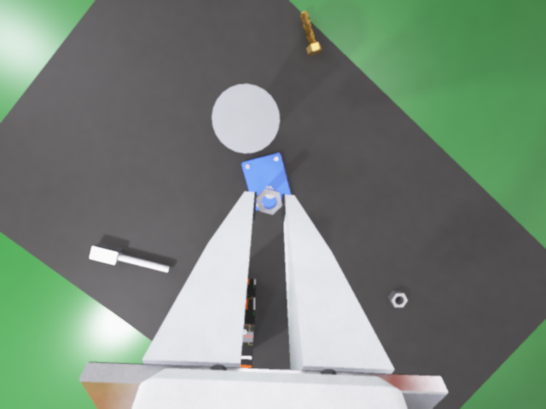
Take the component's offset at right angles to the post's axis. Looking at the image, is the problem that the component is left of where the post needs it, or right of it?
It's left of it.

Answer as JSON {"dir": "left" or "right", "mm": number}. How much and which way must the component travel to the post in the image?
{"dir": "right", "mm": 3.7}

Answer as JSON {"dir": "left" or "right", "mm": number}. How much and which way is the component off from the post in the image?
{"dir": "left", "mm": 3.7}
